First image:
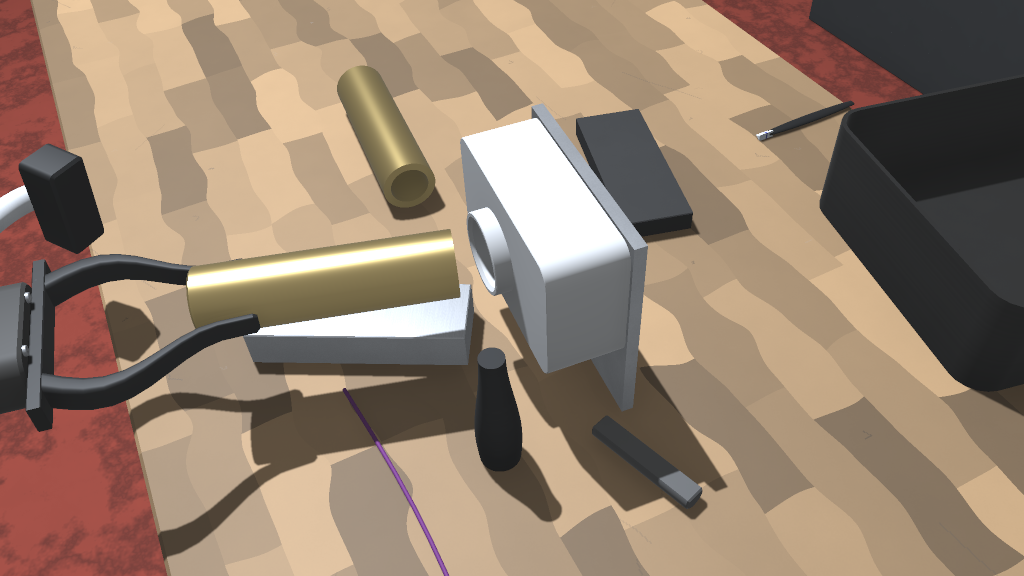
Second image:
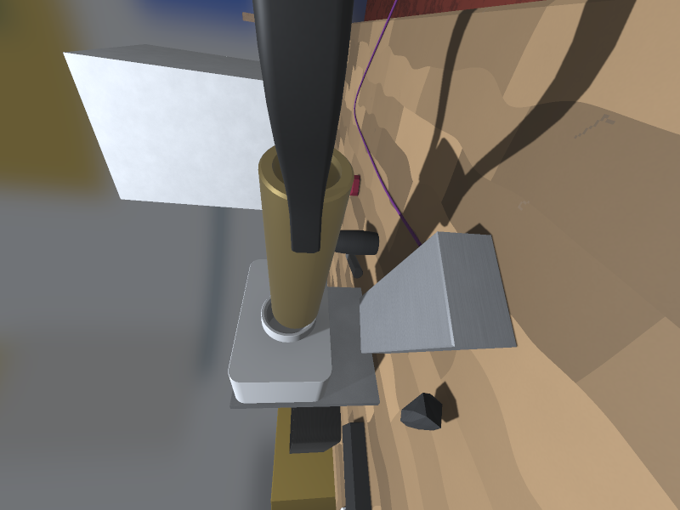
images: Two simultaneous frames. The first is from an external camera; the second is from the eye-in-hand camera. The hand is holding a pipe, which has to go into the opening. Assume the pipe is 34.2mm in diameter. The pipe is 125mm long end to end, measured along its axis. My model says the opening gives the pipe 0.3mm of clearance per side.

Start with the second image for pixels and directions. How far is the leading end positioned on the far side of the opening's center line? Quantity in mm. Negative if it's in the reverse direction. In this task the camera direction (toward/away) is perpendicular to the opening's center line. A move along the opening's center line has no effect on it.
-3.6
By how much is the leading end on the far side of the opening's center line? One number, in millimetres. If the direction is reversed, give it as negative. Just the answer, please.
-3.6
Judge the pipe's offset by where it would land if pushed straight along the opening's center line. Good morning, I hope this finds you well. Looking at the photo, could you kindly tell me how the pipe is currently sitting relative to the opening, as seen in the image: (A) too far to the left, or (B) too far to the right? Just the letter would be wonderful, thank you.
B
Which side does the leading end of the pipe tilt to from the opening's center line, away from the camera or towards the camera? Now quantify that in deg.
11.6° away
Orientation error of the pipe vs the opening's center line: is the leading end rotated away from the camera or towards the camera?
Away
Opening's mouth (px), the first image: (481, 254)
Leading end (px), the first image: (455, 263)
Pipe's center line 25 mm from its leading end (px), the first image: (404, 270)
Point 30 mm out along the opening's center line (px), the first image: (422, 272)
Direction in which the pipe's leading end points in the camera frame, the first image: [0.98, -0.15, 0.09]
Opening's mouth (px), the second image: (289, 310)
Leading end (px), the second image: (295, 305)
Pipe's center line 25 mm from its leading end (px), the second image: (297, 290)
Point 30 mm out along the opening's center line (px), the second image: (290, 286)
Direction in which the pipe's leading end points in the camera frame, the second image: [-0.15, 0.55, 0.82]
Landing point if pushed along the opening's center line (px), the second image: (295, 315)
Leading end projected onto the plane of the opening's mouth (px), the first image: (479, 256)
